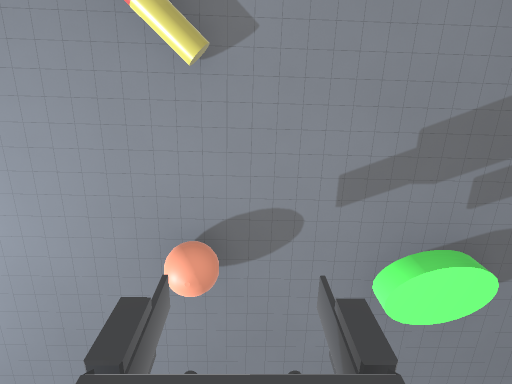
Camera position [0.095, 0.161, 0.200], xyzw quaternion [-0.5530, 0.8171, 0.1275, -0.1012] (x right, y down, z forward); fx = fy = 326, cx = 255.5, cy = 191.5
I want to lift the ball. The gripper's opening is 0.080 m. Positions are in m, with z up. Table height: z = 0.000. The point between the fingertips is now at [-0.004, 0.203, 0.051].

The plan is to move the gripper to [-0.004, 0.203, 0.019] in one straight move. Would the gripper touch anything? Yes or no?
Yes

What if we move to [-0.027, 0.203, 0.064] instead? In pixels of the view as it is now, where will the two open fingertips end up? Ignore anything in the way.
[184, 340] and [336, 340]

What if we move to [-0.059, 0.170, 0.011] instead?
[260, 302] and [374, 303]
